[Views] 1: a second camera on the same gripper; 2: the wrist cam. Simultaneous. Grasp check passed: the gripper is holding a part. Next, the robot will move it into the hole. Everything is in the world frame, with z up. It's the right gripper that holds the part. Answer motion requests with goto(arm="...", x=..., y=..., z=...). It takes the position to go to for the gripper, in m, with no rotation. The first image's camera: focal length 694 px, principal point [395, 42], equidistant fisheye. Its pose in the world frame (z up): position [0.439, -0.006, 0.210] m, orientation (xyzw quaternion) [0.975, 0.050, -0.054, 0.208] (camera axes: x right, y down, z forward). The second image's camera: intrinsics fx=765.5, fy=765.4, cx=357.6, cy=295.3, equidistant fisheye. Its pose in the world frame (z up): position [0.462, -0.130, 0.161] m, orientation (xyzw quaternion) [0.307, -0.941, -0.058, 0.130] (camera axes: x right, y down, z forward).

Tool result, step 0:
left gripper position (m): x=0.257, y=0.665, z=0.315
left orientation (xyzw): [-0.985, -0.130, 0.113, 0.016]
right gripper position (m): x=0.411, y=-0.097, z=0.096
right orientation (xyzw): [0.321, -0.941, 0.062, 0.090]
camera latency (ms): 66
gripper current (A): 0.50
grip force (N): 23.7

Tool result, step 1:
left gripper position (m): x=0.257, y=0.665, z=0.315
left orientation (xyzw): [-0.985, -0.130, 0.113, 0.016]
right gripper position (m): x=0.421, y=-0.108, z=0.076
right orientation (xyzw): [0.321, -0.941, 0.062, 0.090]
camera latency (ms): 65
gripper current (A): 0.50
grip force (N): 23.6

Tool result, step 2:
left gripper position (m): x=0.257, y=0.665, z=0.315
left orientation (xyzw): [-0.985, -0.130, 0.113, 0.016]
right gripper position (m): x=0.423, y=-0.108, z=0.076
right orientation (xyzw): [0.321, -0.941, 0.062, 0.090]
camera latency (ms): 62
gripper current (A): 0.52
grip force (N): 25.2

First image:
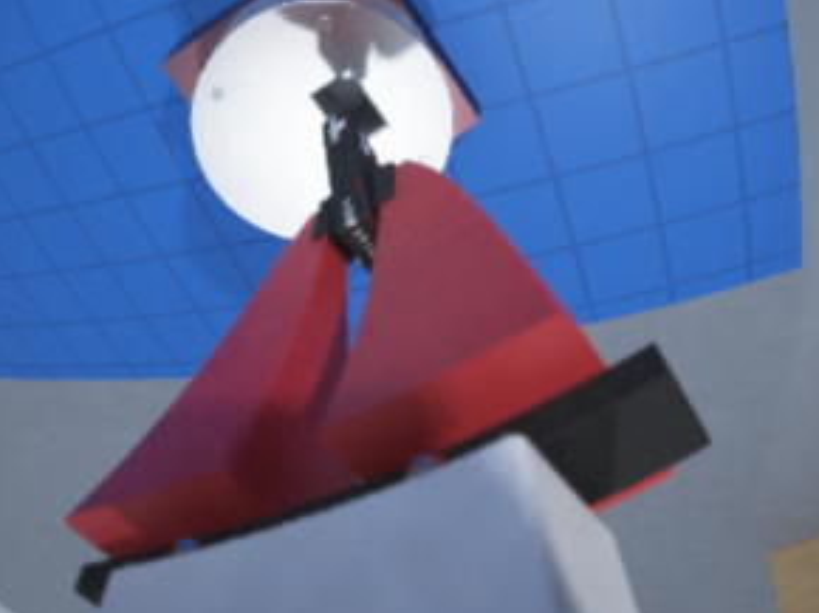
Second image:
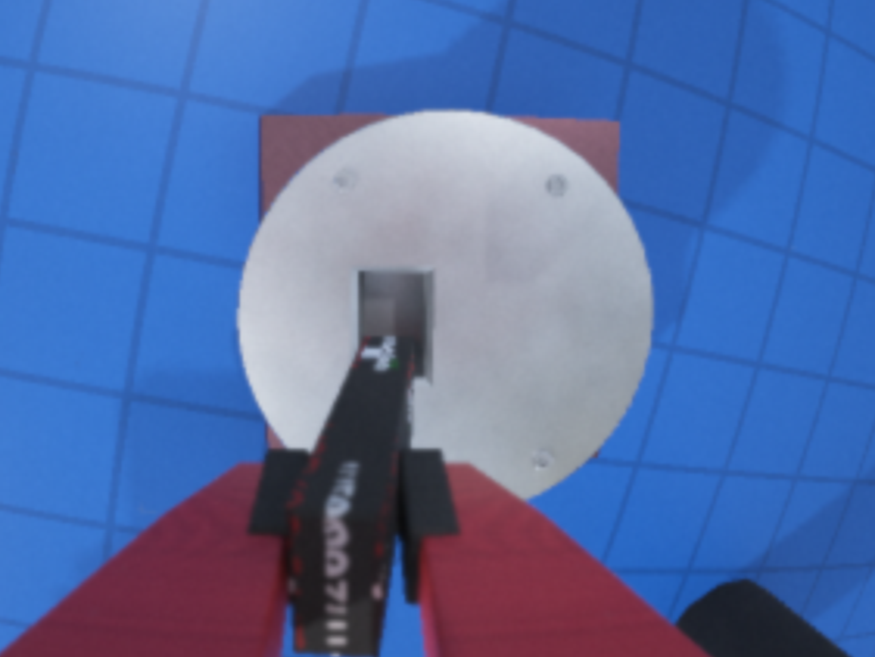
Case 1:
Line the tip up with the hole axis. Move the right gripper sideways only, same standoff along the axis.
goto(arm="right", x=0.425, y=-0.111, z=0.076)
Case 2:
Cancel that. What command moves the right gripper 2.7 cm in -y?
goto(arm="right", x=0.423, y=-0.135, z=0.076)
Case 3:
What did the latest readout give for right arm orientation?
[0.321, -0.941, 0.062, 0.090]
